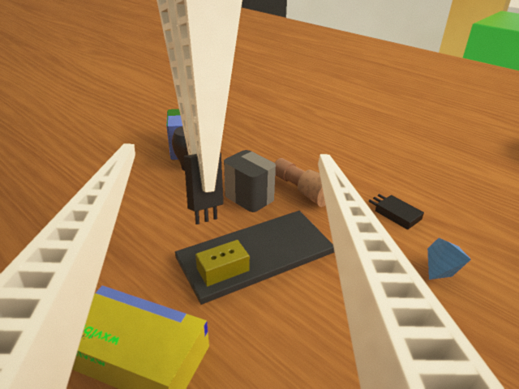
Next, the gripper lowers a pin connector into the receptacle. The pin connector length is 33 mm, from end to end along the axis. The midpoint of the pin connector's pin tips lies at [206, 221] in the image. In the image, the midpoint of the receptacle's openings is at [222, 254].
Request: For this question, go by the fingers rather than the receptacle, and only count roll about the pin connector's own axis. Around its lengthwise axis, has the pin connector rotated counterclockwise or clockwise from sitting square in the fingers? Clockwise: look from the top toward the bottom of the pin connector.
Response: counterclockwise

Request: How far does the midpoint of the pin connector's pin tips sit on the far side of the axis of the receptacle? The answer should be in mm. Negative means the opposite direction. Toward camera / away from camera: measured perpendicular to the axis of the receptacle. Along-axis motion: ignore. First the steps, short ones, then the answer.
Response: Bottom at [206, 221], receptacle at [222, 254]
Gap along the axis ≈ 25.1 mm
Pushed straight in, it lands at [209, 259]
Its miss has a component of 4.0 px toward the camera
Scale that way ≈ 1.36 px/mm
Offset = 4.0 / 1.36 = 2.9 mm
So: -2.9

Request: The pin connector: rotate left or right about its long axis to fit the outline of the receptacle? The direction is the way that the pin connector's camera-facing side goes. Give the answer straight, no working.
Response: left

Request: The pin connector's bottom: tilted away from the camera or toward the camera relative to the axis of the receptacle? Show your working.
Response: Bottom at [206, 221]
10 mm back along its center line: [205, 201]
If it were straight, that would be at [205, 204]
The difference has a component of 4.3 px away from the camera
At about 1.27 px/mm, that's 4.3 / 1.27 = 3.4 mm
Its top leans asin(3.4 / 10) = 20° that way, so its bottom points toward the camera
So: toward

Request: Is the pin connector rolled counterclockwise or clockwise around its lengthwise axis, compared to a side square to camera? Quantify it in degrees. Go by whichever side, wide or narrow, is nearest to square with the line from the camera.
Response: counterclockwise, 32°
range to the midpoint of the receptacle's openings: 22.0 cm
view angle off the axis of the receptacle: 46°
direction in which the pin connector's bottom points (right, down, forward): [0.02, 0.96, 0.27]
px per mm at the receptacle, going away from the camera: 1.3
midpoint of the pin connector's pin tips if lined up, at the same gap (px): [220, 216]
